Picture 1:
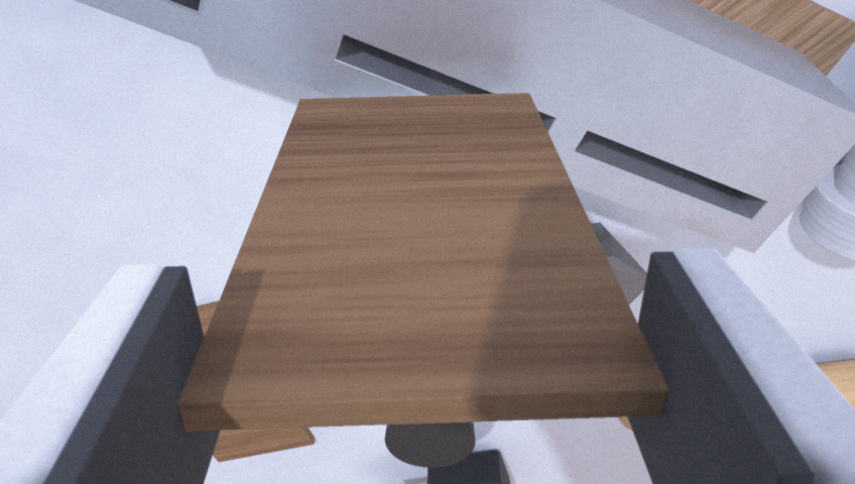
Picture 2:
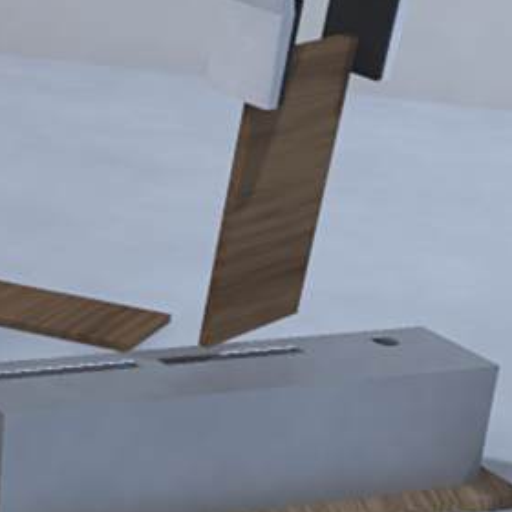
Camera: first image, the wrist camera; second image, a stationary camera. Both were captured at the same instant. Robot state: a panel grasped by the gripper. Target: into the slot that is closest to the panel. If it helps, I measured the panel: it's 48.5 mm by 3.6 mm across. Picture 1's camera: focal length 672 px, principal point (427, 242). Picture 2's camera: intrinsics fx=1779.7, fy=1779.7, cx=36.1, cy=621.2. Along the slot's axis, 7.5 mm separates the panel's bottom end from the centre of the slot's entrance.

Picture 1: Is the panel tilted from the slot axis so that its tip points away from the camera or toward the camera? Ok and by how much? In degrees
Away, 7°
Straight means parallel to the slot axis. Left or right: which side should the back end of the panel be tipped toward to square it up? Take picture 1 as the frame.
Left
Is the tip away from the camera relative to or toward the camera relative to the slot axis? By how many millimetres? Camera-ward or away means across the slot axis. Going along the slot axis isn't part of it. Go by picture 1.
0 mm
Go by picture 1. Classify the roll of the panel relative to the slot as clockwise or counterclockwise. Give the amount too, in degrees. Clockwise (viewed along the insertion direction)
Counterclockwise, 23°
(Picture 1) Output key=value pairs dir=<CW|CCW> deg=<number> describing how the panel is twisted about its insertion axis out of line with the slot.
dir=CCW deg=23
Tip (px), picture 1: (415, 103)
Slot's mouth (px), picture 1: (448, 89)
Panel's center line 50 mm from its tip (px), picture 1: (418, 219)
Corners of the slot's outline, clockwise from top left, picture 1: (343, 34), (555, 118), (543, 139), (335, 59)
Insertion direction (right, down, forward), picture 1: [0.02, -0.62, 0.79]
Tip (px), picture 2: (248, 328)
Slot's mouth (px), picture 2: (231, 355)
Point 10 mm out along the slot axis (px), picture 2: (235, 324)
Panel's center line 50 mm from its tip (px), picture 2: (280, 175)
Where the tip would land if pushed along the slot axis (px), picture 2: (245, 351)
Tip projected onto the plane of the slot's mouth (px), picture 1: (416, 88)
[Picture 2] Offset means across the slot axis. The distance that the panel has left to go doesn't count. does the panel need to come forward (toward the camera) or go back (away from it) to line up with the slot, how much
forward, 6 mm
